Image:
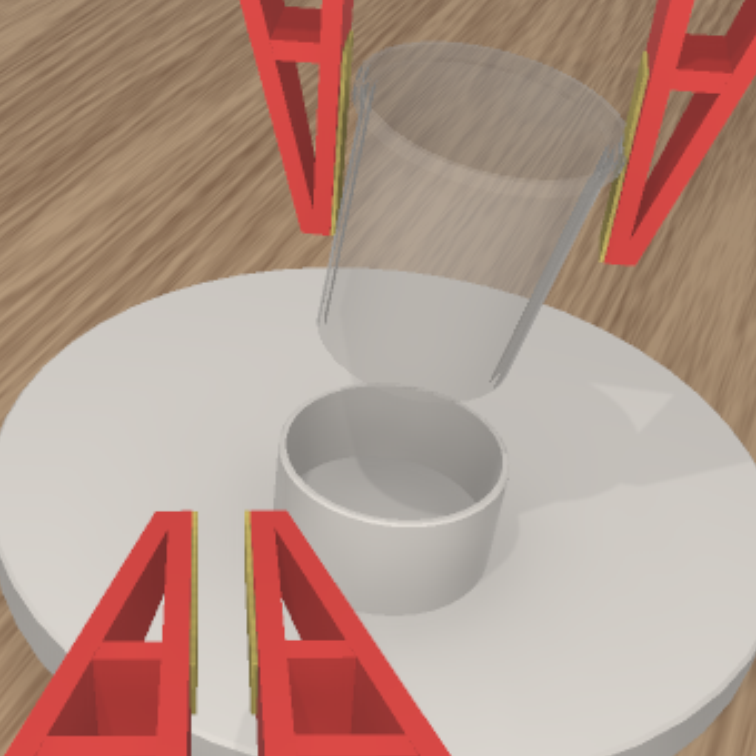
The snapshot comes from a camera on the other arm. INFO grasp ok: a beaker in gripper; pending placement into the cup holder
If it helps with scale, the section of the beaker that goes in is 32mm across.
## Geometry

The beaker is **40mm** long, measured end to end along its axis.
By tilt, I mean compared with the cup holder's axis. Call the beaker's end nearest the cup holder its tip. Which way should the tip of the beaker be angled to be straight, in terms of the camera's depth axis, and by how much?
Toward the camera, 2°
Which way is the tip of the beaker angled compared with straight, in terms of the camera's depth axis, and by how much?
Away from the camera, 2°
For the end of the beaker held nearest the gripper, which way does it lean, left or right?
right
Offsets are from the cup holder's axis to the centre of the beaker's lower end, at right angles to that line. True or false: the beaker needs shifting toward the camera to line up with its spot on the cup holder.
True
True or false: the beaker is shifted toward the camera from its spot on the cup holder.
False
